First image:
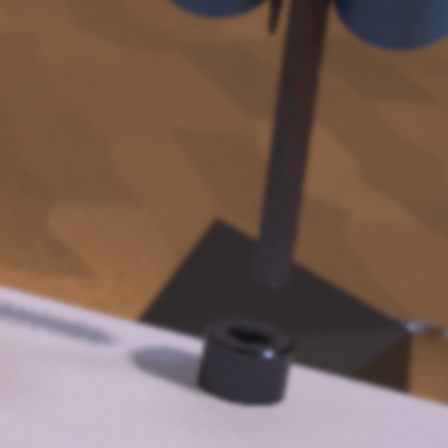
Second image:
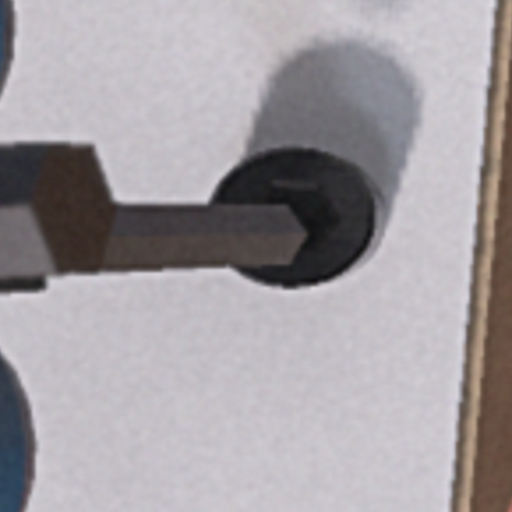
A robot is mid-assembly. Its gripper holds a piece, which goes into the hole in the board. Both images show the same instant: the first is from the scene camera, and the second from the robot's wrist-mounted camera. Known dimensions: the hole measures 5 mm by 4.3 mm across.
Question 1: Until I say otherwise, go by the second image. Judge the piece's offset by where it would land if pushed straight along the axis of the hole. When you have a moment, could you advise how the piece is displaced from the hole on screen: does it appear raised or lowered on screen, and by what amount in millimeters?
Lowered, 1.3 mm
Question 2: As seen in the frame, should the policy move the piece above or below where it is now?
Above
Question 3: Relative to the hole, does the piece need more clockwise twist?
Yes.
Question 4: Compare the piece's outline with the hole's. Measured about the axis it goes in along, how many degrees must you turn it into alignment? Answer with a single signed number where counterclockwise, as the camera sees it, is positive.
-7.1 degrees
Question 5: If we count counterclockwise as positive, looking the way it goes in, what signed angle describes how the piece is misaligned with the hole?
7.1°
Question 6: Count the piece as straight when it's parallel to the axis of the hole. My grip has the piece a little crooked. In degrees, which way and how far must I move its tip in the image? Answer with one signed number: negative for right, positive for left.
14.2°
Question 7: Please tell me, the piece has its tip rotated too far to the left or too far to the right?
Too far to the right.
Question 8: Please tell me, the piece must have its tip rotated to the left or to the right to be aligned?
To the left.
